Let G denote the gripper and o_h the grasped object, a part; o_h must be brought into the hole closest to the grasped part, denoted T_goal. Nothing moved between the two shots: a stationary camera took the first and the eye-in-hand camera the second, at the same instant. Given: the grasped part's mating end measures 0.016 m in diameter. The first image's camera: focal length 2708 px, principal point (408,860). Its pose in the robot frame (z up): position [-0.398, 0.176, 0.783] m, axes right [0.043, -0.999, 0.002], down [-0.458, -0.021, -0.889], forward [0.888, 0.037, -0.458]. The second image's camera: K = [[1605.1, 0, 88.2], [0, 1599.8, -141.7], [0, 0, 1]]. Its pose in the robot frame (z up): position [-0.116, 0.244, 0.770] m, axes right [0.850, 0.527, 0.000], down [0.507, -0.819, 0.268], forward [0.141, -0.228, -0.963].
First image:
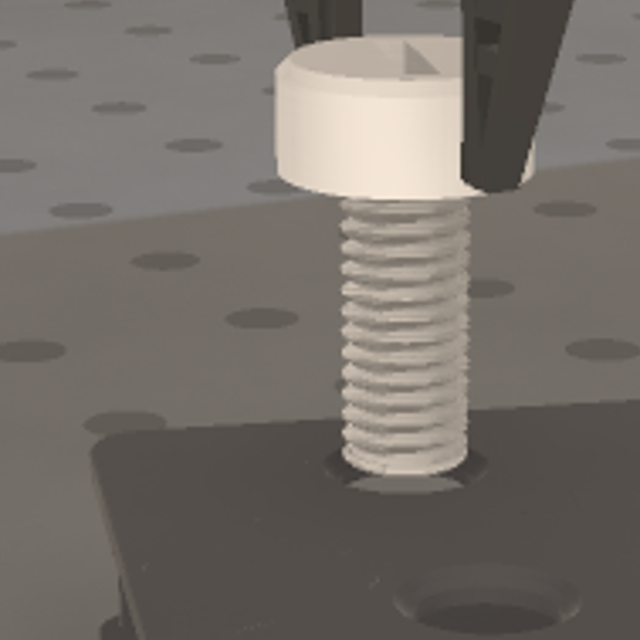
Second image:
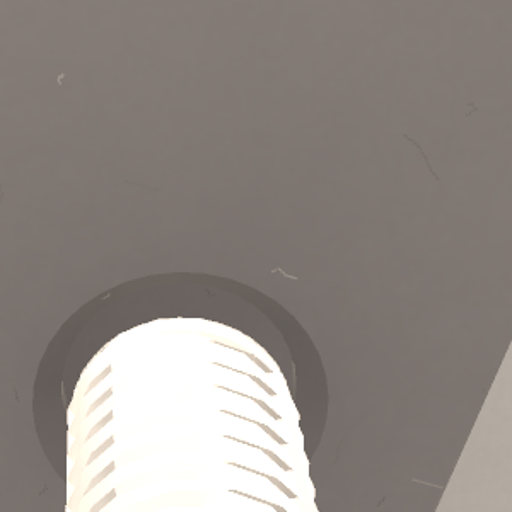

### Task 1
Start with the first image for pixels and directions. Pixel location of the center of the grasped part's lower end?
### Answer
(405,457)
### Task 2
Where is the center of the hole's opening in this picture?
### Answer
(405,465)
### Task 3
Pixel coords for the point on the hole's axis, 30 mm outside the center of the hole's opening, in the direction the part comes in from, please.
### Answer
(406,225)
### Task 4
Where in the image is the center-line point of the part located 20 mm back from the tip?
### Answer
(405,299)
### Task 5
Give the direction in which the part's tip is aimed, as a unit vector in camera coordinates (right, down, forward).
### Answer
[0.00, 0.89, 0.46]
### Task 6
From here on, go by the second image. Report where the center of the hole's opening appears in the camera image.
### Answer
(180,403)
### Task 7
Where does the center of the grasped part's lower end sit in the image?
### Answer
(180,411)
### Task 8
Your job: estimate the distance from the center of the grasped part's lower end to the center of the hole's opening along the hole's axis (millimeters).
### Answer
1.1
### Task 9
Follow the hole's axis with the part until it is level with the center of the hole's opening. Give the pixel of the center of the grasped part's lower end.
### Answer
(180,402)
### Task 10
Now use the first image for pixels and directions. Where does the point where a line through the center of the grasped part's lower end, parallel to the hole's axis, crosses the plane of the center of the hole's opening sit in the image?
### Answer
(405,465)
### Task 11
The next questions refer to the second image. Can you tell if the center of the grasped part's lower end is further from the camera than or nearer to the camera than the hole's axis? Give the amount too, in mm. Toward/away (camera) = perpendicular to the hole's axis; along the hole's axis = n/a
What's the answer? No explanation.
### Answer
0.1 mm nearer
